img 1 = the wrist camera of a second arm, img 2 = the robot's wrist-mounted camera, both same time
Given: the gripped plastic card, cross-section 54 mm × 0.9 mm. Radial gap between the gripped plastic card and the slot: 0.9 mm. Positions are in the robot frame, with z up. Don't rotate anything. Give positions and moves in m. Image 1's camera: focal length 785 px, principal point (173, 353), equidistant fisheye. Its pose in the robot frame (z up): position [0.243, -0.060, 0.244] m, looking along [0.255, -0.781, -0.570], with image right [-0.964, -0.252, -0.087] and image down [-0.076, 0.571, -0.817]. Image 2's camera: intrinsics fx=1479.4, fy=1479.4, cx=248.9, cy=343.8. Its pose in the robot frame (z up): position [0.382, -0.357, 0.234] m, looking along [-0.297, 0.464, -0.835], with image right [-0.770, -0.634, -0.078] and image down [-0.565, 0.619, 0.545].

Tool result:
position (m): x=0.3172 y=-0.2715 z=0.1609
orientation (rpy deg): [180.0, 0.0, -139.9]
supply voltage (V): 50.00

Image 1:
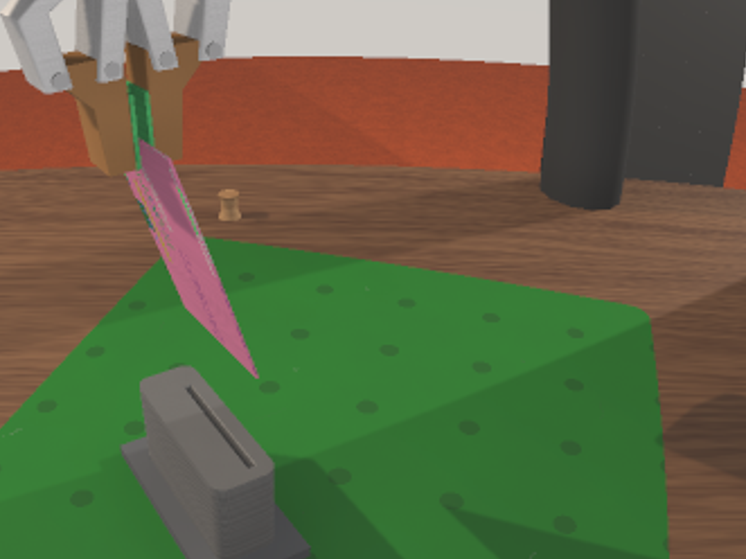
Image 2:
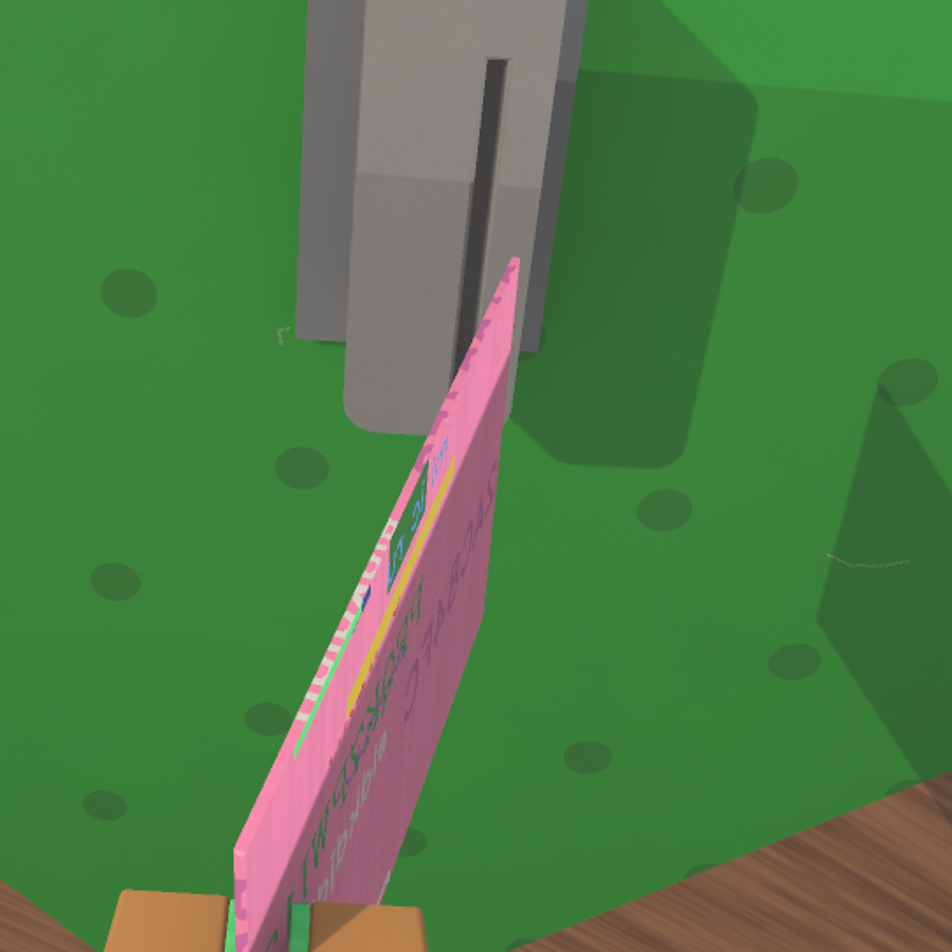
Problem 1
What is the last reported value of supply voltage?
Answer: 50.00 V
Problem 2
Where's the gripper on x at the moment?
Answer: 0.3172
